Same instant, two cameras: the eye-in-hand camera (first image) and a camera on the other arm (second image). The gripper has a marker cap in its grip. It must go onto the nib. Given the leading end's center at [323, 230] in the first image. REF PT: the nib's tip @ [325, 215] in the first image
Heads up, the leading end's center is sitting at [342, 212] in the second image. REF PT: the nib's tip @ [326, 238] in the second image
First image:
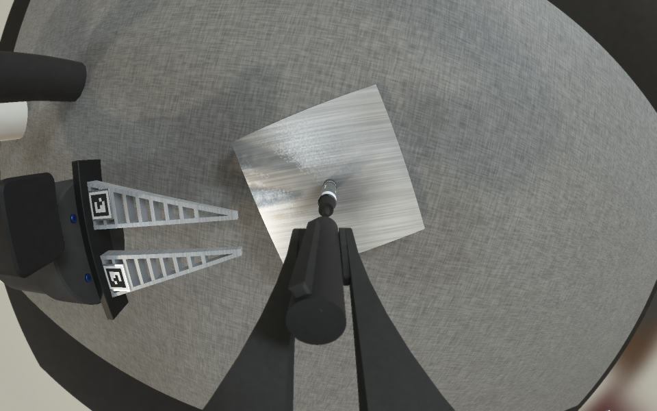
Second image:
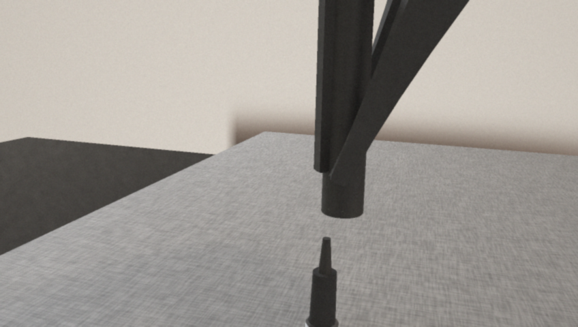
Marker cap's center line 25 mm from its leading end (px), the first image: [321, 257]
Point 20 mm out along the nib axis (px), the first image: [322, 232]
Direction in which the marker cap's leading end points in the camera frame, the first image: [0.01, -0.21, 0.98]
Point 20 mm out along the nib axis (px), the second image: [331, 160]
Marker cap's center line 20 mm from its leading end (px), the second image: [345, 131]
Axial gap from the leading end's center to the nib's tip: 7 mm
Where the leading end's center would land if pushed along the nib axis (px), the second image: [340, 239]
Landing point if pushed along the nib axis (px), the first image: [324, 224]
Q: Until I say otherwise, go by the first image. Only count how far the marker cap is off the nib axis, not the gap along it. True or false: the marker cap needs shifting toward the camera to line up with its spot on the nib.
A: True
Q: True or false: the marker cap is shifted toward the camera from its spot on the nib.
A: False
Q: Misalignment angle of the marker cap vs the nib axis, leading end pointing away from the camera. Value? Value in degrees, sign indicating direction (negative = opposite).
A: 1
